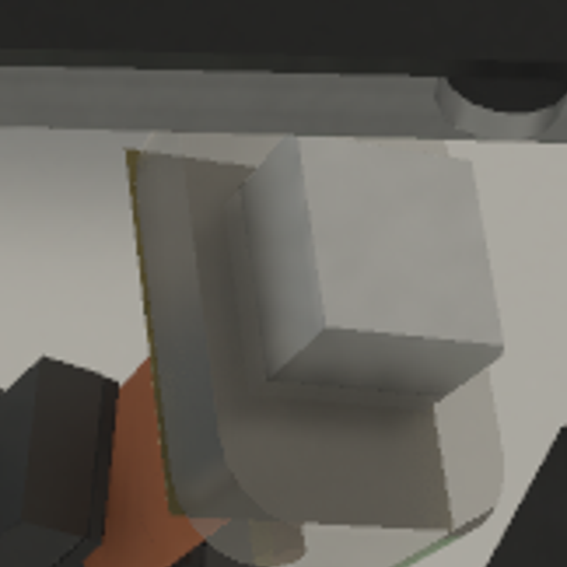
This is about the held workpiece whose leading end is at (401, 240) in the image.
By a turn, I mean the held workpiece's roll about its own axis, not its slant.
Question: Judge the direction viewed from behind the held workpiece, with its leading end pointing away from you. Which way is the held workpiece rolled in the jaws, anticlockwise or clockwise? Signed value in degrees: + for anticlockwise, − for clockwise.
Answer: -12

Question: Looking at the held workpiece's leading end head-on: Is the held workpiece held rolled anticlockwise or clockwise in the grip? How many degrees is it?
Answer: Anticlockwise, 12 degrees

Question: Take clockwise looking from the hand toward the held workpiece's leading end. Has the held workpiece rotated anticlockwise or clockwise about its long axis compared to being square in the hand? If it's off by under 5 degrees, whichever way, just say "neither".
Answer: Clockwise

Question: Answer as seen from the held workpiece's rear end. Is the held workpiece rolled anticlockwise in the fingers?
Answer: No
